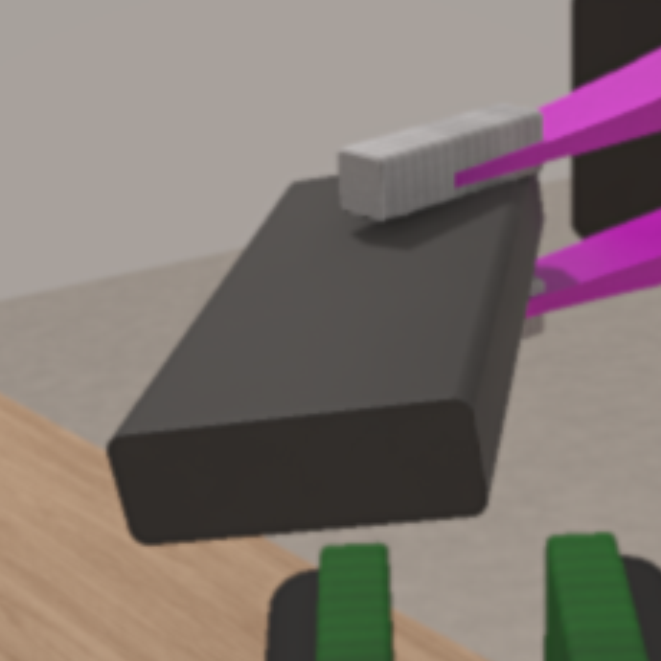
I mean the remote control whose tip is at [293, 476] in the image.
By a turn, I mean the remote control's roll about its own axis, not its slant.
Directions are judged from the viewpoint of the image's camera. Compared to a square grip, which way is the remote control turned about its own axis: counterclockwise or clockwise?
Counterclockwise
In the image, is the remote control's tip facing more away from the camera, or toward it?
Toward
